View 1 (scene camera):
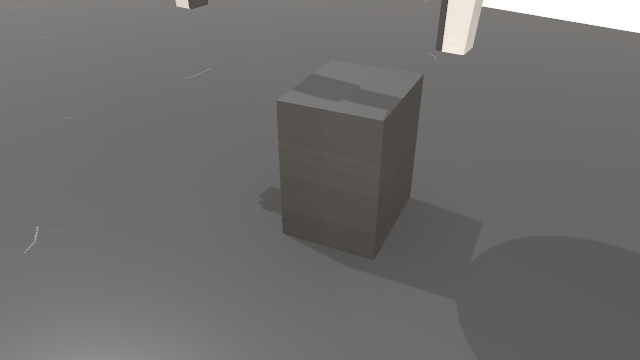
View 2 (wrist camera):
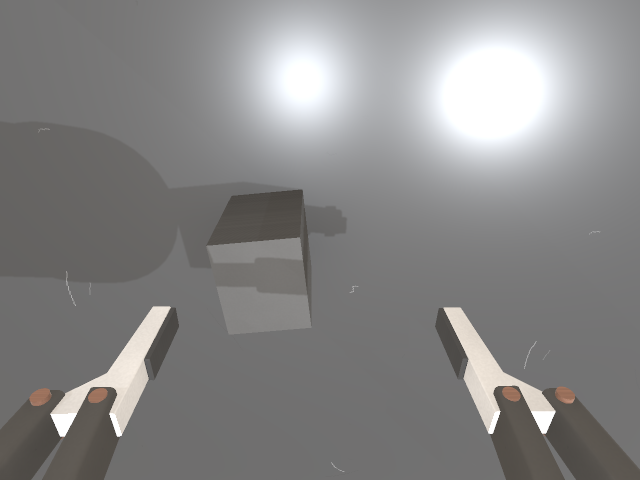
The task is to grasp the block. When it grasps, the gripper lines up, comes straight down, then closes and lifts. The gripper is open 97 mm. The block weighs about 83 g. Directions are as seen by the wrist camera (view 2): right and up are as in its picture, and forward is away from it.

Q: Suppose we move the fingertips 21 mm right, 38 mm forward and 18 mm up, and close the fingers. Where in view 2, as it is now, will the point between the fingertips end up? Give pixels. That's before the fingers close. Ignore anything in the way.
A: [355, 263]

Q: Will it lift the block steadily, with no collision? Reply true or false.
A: false

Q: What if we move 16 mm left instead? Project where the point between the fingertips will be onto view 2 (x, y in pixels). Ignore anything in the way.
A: [265, 316]

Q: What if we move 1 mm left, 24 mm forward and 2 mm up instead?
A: [306, 302]
